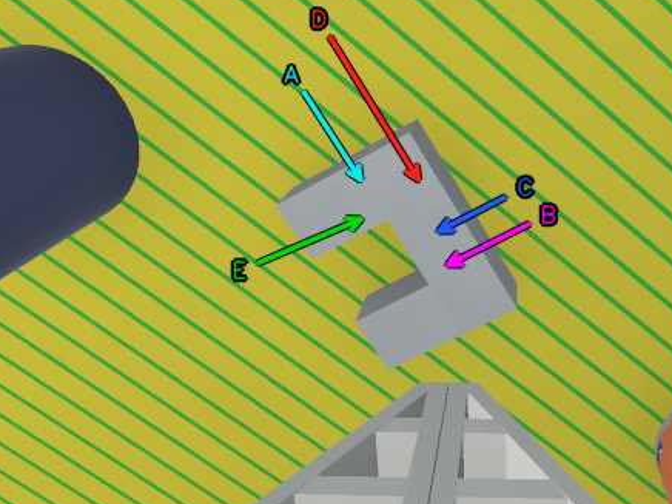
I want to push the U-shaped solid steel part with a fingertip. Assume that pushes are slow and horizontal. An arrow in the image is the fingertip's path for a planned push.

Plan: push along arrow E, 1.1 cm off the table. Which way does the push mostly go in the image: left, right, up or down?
right

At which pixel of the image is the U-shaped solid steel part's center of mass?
[410, 242]

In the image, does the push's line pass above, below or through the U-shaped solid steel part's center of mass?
Above it

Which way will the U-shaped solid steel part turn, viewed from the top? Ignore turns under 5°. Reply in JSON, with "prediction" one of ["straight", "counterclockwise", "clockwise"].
{"prediction": "clockwise"}
